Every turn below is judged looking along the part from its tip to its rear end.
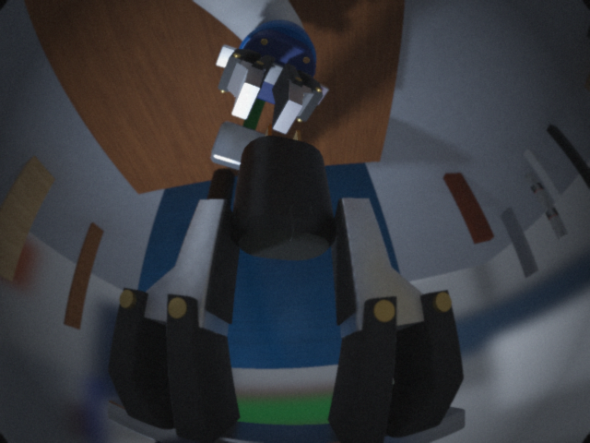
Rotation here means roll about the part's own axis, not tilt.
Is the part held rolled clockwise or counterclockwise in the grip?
counterclockwise

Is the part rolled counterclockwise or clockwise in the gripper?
counterclockwise
